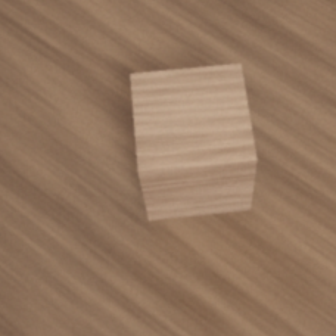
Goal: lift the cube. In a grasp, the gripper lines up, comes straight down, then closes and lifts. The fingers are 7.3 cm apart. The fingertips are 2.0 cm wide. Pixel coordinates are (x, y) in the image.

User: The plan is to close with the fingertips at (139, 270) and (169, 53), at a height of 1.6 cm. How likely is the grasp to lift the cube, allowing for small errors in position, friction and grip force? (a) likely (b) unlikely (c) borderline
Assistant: a
